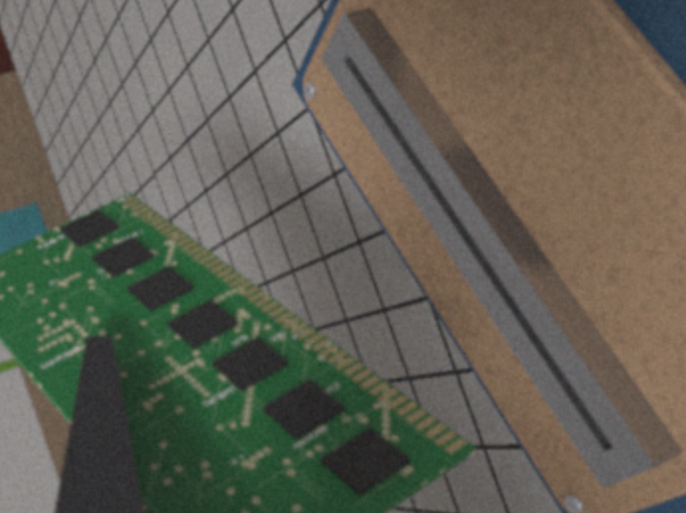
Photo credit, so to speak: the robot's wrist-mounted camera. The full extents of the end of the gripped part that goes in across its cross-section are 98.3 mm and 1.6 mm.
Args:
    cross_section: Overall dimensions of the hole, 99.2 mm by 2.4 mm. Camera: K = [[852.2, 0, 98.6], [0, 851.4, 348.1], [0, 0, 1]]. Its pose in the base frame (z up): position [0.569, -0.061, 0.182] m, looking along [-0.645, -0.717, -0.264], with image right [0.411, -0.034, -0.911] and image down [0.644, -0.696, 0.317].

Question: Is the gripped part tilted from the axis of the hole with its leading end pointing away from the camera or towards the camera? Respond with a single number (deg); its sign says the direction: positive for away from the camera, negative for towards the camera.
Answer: 2

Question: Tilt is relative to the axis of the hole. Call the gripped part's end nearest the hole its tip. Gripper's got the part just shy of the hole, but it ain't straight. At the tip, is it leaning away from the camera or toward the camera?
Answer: Away

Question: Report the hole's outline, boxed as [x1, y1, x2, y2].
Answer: [346, 57, 607, 443]

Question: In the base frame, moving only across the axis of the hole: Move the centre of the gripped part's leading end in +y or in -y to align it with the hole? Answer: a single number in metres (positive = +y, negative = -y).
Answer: 0.0012

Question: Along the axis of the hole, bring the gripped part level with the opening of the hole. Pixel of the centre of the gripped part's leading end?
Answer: [454, 231]

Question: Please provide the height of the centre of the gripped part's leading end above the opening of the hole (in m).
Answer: 0.0449 m

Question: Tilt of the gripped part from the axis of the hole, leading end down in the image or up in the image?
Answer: Up

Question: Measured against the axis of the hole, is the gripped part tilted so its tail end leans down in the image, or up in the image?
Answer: Down

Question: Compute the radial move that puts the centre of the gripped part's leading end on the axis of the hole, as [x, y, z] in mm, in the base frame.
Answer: [2.3, 1.2, 0.0]

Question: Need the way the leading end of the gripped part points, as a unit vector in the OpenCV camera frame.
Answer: [0.84, -0.45, 0.30]

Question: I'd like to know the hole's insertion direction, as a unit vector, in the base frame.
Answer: [0.00, 0.00, -1.00]

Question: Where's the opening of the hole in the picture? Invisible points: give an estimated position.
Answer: [463, 233]

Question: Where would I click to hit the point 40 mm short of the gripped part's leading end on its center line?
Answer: [93, 392]

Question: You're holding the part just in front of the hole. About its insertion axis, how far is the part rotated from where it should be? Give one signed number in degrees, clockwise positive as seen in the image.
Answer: -27°

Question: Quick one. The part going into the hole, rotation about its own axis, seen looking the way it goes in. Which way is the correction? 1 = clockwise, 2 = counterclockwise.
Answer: 1

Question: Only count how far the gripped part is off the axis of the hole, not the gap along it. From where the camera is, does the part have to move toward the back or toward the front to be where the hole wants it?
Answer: front

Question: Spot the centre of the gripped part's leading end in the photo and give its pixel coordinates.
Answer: [268, 296]

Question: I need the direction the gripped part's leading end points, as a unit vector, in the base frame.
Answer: [-0.13, 0.07, -0.99]
